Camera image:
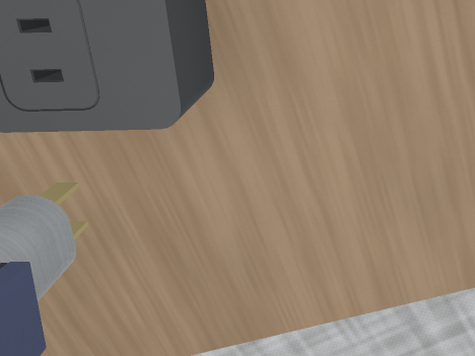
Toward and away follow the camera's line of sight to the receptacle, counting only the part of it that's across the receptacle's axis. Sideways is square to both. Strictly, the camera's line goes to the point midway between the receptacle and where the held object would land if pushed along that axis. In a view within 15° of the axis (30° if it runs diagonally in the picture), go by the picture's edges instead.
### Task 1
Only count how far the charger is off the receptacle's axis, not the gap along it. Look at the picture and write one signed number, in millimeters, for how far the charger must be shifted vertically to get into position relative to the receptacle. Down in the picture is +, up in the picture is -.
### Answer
-38.2 mm
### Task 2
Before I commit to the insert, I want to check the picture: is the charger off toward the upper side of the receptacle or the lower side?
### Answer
It's off toward the lower side in the picture.
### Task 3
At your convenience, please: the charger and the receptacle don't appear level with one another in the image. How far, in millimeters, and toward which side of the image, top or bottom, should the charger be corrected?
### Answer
Toward the top, 38.2 mm
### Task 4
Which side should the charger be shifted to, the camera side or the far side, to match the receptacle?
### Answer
The camera side, 22.3 mm.
